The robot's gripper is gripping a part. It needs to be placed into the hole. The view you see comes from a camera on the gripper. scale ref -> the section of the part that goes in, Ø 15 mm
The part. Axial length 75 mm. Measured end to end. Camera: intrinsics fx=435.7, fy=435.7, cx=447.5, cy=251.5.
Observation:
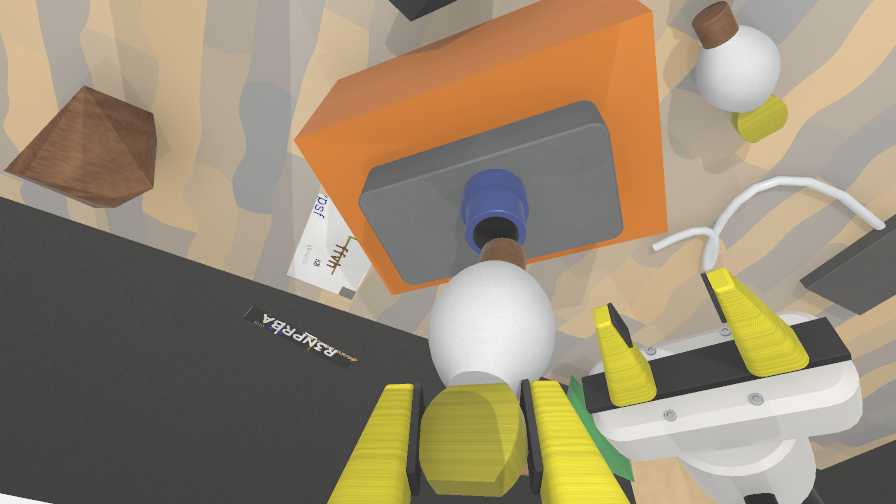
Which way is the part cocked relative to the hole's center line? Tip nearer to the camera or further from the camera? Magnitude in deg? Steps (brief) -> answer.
If it were straight, the part would be seen about 41° from end-on
It's seen about 38° from end-on
Its tail end leans 41 - 38 = 3° nearer to the camera, so its tip points further from the camera
=> 3° further

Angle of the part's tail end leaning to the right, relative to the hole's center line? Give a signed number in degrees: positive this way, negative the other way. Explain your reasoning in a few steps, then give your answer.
Tip at (503, 255)
50 mm back along its center line: (482, 381)
If it were straight, that would be at (512, 390)
The difference has a component of 29.3 px to the left
At about 4.2 px/mm, that's 29.3 / 4.2 = 7.0 mm
Its tail end leans asin(7.0 / 50) = 8° that way, so its tip points to the right
=> -8

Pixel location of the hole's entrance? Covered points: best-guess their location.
(495, 235)

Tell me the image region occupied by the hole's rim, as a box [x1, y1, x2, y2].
[472, 216, 518, 253]

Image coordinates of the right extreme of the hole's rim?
(519, 234)

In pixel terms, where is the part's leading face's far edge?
(504, 272)

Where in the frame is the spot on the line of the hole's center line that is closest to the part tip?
(496, 255)

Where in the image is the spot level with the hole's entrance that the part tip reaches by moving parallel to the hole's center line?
(502, 235)
